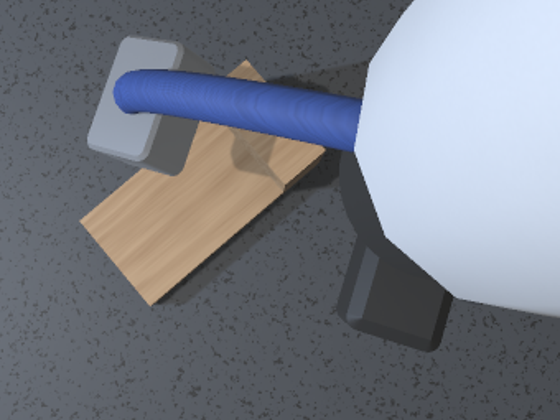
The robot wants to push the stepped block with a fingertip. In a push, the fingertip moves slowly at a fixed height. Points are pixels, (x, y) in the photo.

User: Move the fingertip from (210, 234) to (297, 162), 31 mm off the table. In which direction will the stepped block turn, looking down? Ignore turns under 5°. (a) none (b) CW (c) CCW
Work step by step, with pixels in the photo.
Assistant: In the photo, it goes mostly right.
The center of mass is at (227, 165). Projected to the push's height, it's at (225, 161).
The push's line passes below the center of mass.
Pushing right, below the center of mass, turns it counterclockwise.
Answer: c
